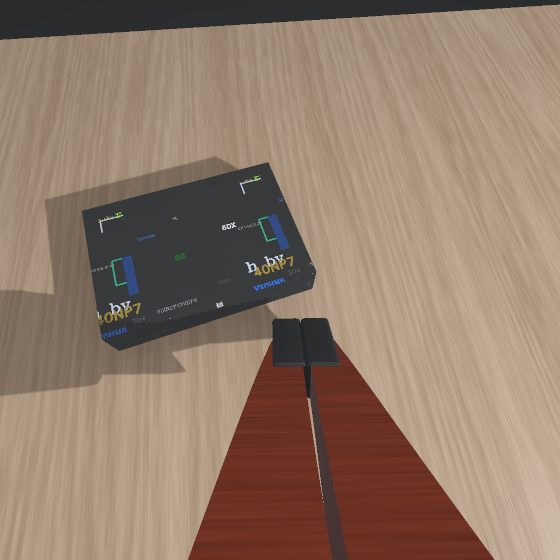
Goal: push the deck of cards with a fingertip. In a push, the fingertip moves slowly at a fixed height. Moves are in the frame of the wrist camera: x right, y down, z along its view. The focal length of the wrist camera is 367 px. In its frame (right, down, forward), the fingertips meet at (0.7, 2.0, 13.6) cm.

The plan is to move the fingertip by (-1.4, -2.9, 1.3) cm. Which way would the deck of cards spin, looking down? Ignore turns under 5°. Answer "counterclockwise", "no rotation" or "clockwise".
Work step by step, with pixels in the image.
The push goes from (299, 333) to (263, 257).
In the image, it goes mostly up.
The center of mass is at (198, 250). Projected to the push's height, it's at (197, 245).
The push's line passes right of the center of mass.
Pushing up, right of the center of mass, turns it counterclockwise.
Answer: counterclockwise

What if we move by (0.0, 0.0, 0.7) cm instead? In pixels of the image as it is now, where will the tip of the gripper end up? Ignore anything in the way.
(298, 330)

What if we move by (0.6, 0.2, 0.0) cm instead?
(315, 339)

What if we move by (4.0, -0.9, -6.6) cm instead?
(531, 336)

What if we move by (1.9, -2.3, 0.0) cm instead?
(351, 270)
